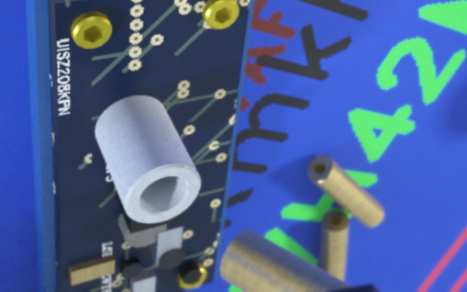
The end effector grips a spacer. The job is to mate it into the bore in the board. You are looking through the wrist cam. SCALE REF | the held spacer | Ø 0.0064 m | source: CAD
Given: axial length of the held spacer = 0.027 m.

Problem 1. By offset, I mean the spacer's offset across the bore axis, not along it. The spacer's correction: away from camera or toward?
Away from the camera.

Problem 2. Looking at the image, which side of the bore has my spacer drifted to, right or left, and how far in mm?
Right, 5 mm

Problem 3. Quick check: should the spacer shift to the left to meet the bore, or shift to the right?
It should shift to the left.

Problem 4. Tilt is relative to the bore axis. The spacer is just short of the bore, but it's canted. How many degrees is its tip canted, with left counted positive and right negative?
+27°

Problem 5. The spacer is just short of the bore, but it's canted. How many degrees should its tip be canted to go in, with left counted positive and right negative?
-27°

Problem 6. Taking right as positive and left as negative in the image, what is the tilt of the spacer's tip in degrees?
-27°
